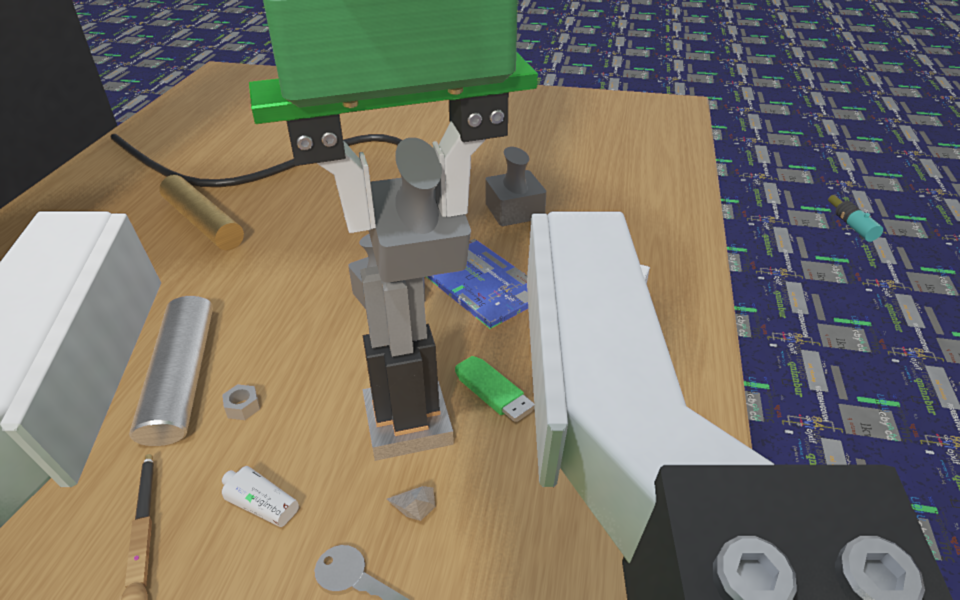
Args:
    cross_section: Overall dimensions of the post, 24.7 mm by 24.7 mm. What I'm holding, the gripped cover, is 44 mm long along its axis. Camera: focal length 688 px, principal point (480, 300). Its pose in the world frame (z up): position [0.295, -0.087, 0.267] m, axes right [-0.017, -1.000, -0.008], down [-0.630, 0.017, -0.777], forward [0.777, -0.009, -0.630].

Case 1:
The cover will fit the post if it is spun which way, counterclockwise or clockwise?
clockwise
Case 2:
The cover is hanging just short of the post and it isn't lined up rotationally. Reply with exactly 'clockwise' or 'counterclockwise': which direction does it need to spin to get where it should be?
clockwise
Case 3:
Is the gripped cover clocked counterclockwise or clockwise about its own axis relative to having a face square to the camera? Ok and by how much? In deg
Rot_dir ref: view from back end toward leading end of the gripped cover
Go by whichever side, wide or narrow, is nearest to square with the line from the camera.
14° counterclockwise
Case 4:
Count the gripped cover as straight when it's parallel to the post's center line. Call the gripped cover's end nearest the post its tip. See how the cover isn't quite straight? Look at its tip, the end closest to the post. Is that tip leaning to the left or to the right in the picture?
Left
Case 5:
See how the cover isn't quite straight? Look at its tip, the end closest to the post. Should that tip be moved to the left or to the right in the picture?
Right
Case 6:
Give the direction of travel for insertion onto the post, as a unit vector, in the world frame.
[0.00, 0.00, -1.00]
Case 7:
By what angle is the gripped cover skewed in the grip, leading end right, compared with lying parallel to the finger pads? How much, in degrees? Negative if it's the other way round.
-2
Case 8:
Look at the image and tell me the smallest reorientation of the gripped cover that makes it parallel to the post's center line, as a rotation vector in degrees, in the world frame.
[-6, 14, 0]
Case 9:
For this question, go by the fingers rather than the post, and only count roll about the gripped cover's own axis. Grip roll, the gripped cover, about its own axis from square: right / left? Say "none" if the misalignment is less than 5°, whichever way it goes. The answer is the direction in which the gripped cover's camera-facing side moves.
none
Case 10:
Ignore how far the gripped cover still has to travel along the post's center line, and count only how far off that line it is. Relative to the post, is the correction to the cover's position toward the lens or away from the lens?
Toward the lens
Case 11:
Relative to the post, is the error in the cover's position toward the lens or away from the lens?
Away from the lens
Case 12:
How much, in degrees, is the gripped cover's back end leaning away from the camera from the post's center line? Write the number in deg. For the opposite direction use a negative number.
-14
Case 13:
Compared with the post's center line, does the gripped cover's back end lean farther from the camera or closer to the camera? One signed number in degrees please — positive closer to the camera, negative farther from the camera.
+14
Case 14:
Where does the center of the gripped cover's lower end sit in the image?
(415, 244)
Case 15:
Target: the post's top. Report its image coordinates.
(390, 267)
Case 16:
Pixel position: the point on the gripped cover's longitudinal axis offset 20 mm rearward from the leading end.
(416, 210)
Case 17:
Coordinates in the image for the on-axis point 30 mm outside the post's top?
(383, 205)
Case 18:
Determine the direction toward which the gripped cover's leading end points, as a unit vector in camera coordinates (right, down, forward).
[-0.10, 0.60, 0.79]
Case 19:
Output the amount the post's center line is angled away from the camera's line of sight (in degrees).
54
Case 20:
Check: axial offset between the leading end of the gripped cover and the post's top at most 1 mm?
no
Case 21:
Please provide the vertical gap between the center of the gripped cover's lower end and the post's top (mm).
10
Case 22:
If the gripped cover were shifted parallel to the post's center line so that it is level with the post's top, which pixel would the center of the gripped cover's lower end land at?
(417, 263)
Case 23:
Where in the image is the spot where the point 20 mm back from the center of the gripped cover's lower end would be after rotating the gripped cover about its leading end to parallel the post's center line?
(412, 202)
